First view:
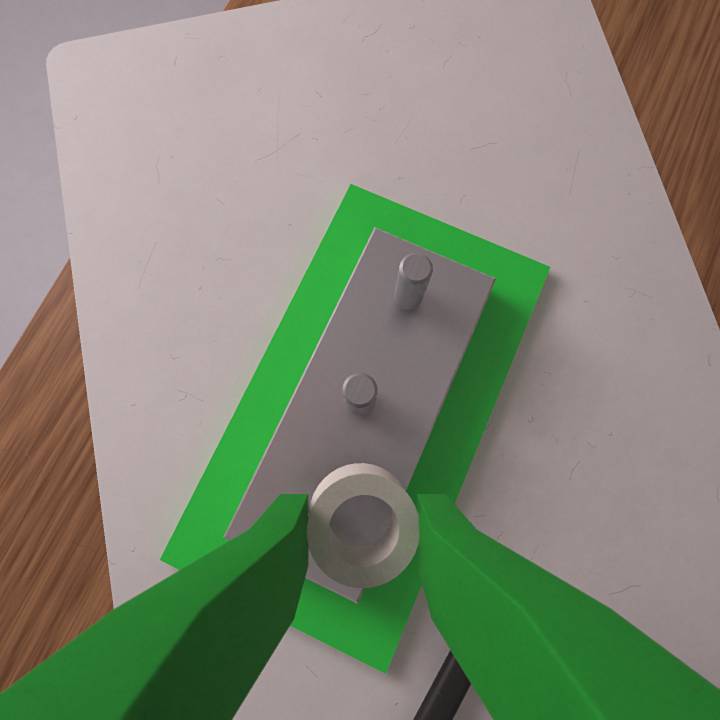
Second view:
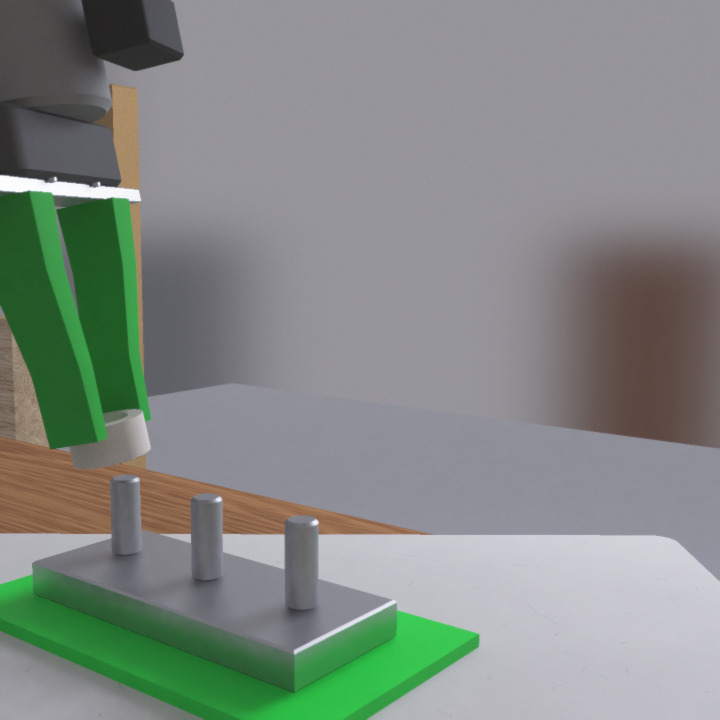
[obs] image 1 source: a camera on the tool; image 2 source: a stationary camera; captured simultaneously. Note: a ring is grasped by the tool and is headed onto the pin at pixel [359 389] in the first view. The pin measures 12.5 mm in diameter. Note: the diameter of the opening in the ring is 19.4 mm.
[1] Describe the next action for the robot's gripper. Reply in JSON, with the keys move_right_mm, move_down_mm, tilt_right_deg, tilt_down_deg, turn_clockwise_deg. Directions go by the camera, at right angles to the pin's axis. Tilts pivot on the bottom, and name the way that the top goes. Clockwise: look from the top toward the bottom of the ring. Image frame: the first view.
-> {"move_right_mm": -0.1, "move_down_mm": -40.0, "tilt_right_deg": -4, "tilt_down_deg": -10, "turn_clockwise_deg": 0}
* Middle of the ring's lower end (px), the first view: [359, 513]
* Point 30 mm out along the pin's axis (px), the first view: [359, 375]
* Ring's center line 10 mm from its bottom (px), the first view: [362, 524]
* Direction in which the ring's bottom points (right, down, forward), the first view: [-0.08, 0.03, 1.00]
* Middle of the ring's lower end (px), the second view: [112, 457]
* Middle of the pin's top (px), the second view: [206, 496]
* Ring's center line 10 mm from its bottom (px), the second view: [107, 433]
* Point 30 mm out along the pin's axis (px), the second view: [205, 422]
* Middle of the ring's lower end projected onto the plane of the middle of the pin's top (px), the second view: [113, 490]
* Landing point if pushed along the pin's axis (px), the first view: [360, 509]
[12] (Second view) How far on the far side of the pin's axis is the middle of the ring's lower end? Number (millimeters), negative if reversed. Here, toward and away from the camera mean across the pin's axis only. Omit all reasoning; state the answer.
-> +16.6
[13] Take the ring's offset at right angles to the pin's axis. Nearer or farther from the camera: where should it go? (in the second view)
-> nearer
